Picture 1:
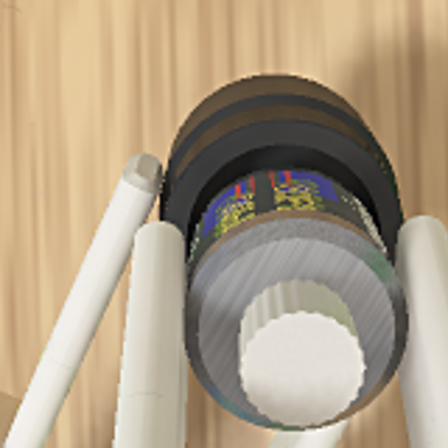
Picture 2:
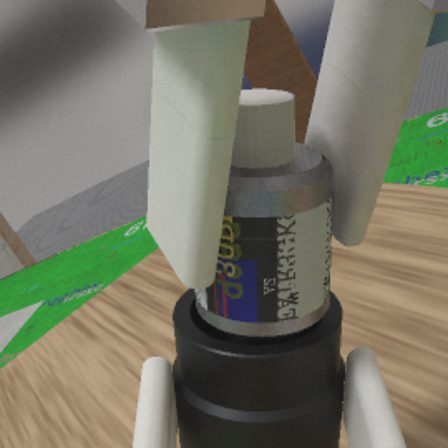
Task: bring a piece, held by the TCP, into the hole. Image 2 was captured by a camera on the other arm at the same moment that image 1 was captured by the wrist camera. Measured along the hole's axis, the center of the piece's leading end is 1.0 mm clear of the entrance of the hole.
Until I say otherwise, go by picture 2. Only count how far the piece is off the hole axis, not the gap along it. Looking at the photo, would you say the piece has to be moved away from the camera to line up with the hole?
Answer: Yes
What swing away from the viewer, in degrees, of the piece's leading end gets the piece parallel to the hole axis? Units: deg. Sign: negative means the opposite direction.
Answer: +0.2
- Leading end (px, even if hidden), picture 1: (284, 255)
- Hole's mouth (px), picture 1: (284, 239)
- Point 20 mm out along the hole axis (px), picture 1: (290, 280)
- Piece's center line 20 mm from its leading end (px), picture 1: (291, 297)
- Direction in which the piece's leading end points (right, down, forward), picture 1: [0.04, -0.30, 0.95]
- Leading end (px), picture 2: (262, 308)
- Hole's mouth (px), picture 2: (257, 307)
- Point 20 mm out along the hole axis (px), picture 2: (255, 223)
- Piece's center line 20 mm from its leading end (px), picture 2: (260, 223)
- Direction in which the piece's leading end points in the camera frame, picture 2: [0.08, 0.79, 0.61]
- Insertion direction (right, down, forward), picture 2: [0.07, 0.79, 0.61]
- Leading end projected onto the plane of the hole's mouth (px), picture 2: (262, 312)
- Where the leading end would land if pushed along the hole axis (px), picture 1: (284, 253)
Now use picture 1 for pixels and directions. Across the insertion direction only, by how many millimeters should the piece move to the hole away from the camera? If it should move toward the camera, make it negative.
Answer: -2 mm
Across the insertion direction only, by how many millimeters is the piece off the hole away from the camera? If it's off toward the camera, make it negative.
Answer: +2 mm
